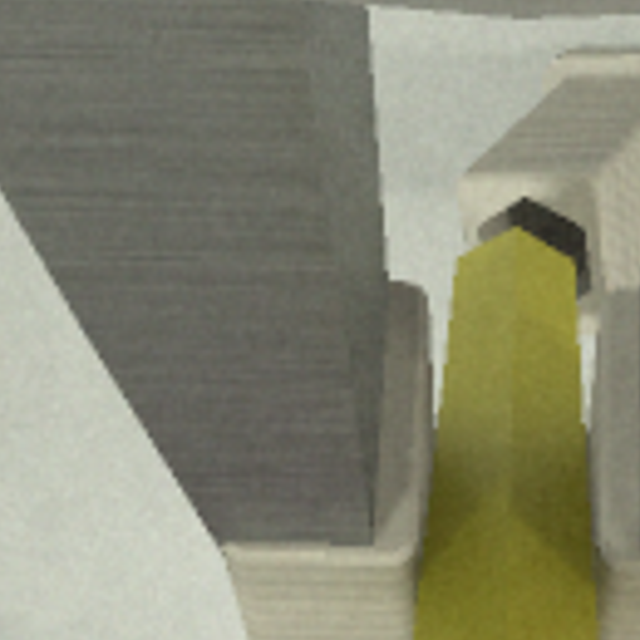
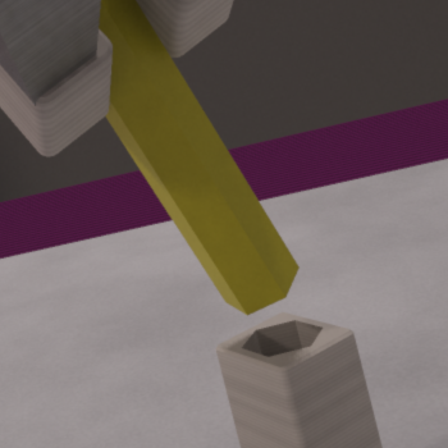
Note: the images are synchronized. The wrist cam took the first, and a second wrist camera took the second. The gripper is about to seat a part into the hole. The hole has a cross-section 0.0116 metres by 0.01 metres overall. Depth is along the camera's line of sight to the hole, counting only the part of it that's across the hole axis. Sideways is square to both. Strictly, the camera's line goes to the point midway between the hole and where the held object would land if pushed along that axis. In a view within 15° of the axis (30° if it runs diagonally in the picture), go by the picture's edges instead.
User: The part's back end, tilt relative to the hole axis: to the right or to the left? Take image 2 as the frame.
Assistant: left
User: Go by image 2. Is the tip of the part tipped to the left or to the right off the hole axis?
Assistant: right
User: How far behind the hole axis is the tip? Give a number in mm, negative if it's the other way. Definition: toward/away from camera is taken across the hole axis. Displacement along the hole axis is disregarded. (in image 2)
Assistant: -1
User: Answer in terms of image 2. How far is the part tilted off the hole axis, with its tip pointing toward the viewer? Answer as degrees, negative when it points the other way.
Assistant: -15.4
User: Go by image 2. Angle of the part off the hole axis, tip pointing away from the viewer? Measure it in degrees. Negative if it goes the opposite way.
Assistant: 15.4
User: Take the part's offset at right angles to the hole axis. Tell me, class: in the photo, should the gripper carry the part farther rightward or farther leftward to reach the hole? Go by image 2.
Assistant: It should carry it farther rightward.
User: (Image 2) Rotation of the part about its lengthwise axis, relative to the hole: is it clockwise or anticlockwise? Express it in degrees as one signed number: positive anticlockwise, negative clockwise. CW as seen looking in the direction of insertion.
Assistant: -9.1
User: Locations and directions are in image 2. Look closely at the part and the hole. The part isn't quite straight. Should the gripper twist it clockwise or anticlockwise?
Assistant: anticlockwise
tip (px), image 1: (514, 291)
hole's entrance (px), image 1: (534, 258)
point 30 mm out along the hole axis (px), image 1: (389, 419)
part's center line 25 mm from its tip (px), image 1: (511, 413)
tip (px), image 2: (262, 285)
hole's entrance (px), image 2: (282, 337)
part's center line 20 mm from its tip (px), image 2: (189, 169)
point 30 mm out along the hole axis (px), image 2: (228, 126)
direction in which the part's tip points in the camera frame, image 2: [0.52, 0.82, 0.24]
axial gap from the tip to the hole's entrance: 8 mm
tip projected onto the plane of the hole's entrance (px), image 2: (276, 342)
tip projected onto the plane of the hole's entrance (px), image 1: (549, 253)
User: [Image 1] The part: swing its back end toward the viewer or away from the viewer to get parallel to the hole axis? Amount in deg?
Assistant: away, 18.0 degrees
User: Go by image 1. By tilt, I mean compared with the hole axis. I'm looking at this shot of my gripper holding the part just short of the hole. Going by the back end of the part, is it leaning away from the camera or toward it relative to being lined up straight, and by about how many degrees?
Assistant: Toward the camera, 18.0°
